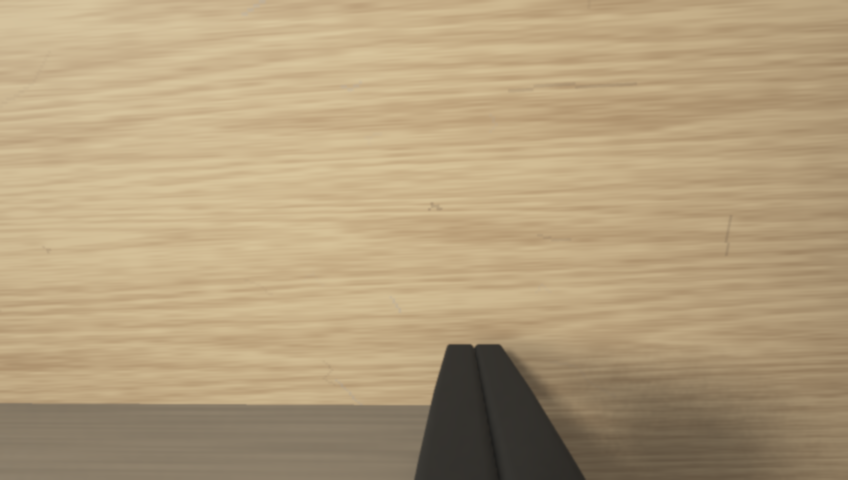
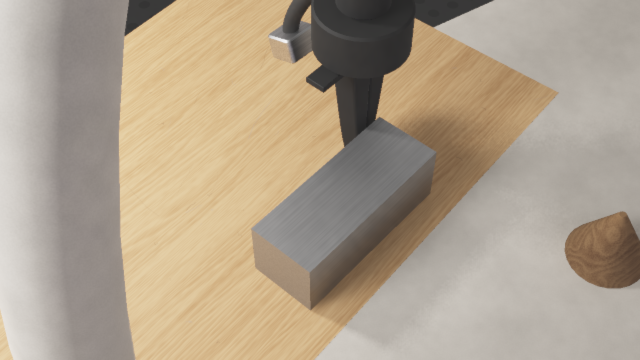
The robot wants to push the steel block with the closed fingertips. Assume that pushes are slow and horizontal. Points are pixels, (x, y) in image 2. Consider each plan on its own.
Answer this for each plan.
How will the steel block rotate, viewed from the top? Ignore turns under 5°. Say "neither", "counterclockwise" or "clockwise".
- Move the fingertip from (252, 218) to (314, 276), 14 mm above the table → counterclockwise
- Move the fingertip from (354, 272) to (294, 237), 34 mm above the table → clockwise
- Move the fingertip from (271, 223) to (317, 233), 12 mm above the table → counterclockwise
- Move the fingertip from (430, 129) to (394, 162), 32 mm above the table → neither
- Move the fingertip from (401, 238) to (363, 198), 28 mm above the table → counterclockwise
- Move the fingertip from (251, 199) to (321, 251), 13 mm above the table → counterclockwise
